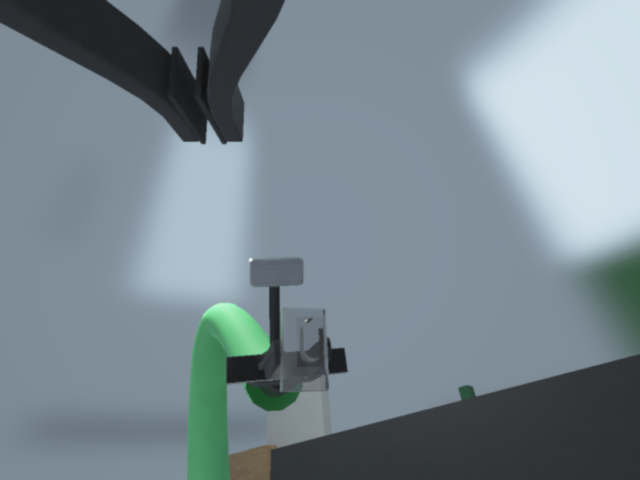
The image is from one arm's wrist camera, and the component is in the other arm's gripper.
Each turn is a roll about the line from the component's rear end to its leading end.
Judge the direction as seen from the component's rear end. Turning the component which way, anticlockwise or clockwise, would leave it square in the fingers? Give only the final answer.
Clockwise
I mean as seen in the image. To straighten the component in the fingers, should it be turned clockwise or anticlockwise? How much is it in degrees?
5° anticlockwise
